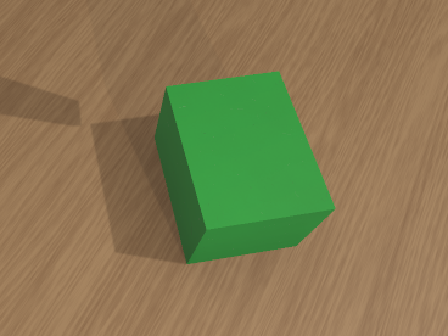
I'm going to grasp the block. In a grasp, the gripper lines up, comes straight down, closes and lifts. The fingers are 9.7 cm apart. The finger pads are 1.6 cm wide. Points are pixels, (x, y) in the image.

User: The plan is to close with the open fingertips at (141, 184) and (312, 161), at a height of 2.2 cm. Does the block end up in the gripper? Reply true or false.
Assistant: true
